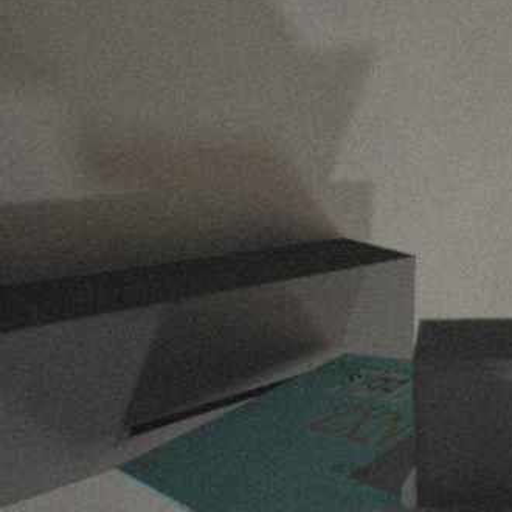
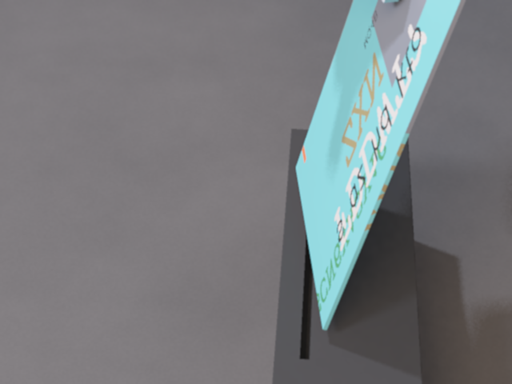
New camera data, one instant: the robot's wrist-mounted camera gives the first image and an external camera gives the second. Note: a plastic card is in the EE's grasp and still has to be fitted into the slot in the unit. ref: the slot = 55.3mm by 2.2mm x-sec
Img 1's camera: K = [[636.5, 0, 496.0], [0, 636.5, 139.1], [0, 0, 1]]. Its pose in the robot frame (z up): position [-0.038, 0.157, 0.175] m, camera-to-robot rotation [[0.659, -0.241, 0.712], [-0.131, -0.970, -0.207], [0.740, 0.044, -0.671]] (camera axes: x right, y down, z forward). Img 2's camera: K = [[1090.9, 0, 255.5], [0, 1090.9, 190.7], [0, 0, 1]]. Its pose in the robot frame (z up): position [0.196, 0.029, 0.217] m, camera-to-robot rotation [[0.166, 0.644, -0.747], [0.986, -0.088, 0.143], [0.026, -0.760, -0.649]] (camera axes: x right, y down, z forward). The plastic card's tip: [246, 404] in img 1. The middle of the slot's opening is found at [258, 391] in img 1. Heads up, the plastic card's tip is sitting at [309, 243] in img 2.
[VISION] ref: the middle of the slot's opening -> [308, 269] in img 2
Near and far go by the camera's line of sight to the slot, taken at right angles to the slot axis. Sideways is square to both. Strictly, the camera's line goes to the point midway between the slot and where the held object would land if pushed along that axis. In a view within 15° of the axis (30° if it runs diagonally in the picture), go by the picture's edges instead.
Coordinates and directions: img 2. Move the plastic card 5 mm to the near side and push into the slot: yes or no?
No. Swing the plastic card's rear end 12° left, pivoting on its leading end. Turn it 9° clockwise, as seen from its rear end. Then make that move, and slide it straight in.
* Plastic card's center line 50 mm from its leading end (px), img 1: [381, 436]
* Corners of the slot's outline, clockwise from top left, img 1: [130, 426], [356, 356], [356, 364], [130, 437]
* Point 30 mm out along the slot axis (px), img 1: [331, 437]
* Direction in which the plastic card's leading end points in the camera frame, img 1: [-0.73, 0.16, 0.66]
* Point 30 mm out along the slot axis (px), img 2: [316, 171]
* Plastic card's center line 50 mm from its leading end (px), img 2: [373, 74]
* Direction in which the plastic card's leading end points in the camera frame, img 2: [-0.23, 0.73, 0.64]
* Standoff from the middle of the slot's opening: 4 mm
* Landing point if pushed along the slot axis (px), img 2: [308, 255]
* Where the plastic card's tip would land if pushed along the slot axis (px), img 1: [238, 398]
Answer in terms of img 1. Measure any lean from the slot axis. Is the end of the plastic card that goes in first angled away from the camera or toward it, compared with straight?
away
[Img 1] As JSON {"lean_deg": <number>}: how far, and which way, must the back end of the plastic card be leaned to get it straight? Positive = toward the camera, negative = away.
{"lean_deg": -8}
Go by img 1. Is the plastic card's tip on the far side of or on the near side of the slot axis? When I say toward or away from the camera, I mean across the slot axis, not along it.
Near side
